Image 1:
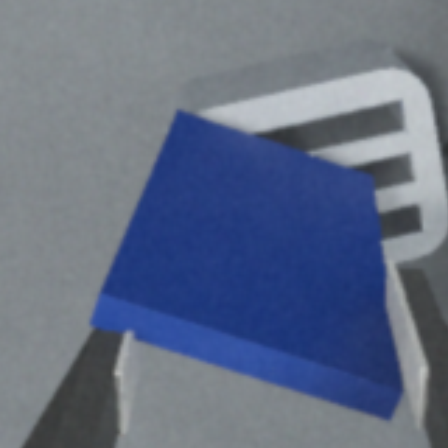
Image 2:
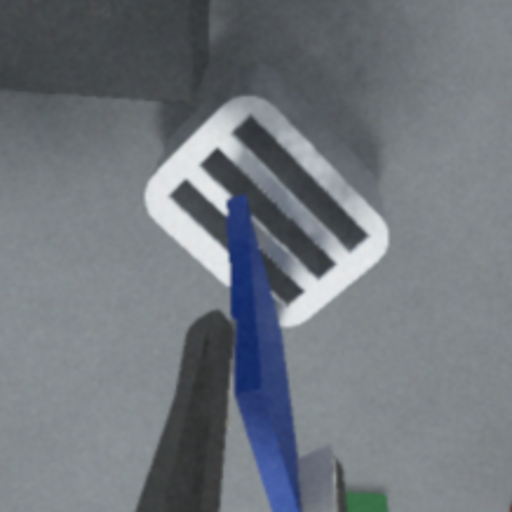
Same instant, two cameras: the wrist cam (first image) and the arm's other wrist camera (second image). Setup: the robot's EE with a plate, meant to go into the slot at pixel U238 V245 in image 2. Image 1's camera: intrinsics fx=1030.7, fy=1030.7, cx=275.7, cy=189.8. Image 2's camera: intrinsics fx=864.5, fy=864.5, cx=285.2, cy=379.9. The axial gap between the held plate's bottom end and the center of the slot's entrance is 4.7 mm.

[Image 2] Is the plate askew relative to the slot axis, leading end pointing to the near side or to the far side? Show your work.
Leading end at (255, 268)
50 mm back along its center line: (265, 374)
If it were straight, that would be at (244, 363)
The difference has a component of 8.0 px to the far side
At about 3.69 px/mm, that's 8.0 / 3.69 = 2.2 mm
Its rear end leans asin(2.2 / 50) = 3° that way, so its leading end points to the near side
Answer: near side
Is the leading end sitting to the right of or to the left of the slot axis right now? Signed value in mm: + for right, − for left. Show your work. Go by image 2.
Leading end at (255, 268), slot at (238, 245)
Gap along the axis ≈ 4.7 mm
Pushed straight in, it lands at (256, 261)
Its miss has a component of 19.8 px right
Scale that way ≈ 3.58 px/mm
Offset = 19.8 / 3.58 = 5.5 mm
Answer: 5.5
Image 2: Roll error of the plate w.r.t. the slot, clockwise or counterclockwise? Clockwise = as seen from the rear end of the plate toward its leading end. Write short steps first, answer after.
Across its leading end, its midline runs from (246, 270) to (264, 266)
Matched to the slot, that would run from (248, 274) to (262, 262)
So it's rolled about 32° clockwise
Answer: clockwise
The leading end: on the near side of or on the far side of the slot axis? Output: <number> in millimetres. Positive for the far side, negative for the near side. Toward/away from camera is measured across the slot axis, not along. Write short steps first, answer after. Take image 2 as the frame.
Image 2: leading end at (255, 268), slot at (238, 245)
Image 1: leading end at (272, 153), slot at (300, 139)
Let g be the gap along the axis, d the offset away from image 2's camera, and s the offset to the right in image 2
s ≈ 5.5 mm
In image 2 it looks 5.4 mm out along the axis: 0.41 g + 0.91 d - 0.02 s = 5.4
In image 1 it looks 0.9 mm out along the axis: 0.28 g - 0.81 d + 0.51 s = 0.9
Solving: g = 4.7 mm, d = 4.0 mm
Answer: 4.0
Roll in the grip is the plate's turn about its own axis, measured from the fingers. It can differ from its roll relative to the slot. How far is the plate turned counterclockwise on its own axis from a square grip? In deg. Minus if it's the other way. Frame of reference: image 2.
-20
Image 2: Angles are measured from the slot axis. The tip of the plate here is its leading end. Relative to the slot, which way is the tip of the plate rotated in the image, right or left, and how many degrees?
Left, 6 degrees
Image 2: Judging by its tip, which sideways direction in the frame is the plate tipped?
Left
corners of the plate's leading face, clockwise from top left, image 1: (177, 108), (372, 175), (363, 196), (170, 130)
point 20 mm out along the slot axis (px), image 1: (309, 166)
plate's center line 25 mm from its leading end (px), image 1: (266, 196)
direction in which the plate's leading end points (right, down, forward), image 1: [0.04, -0.37, 0.93]
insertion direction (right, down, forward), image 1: [-0.07, -0.32, 0.95]
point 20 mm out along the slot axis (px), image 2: (233, 277)
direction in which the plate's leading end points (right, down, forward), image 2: [-0.07, -0.59, 0.80]
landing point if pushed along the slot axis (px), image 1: (270, 147)
